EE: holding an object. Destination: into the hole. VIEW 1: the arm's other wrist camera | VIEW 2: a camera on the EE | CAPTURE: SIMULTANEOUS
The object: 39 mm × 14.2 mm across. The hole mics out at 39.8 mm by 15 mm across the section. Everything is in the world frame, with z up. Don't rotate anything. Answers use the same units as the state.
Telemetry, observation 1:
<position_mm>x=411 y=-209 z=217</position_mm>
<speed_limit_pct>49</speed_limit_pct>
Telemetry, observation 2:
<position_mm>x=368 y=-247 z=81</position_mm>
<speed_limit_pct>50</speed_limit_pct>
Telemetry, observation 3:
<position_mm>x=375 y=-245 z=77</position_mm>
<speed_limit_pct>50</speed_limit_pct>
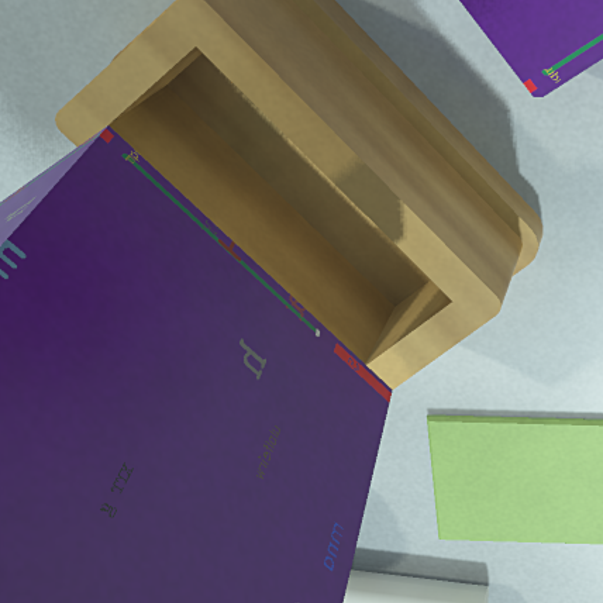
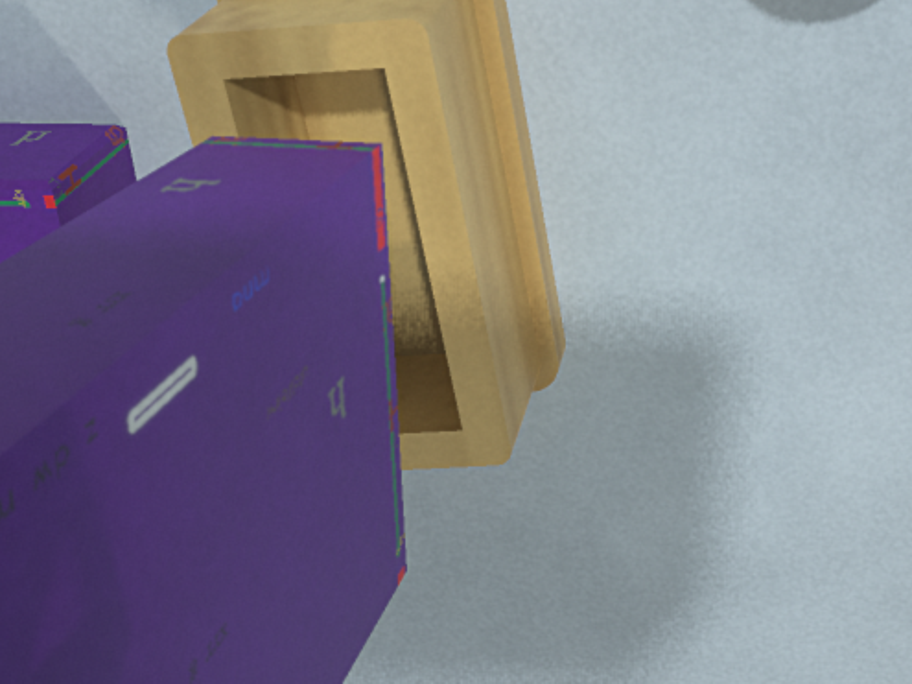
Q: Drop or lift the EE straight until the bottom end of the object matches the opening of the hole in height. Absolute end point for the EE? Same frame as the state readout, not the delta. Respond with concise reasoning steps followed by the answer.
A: Now at x=375 y=-245 z=77
Move by x=0 y=0 z=-15
x: 375 + 0 = 375
y: -245 + 0 = -245
z: 77 - 15 = 62
Answer: x=375 y=-245 z=62

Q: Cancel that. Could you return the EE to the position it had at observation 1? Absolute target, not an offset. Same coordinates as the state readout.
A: x=411 y=-209 z=217

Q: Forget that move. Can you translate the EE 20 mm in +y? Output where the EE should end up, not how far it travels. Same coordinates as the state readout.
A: x=375 y=-225 z=77
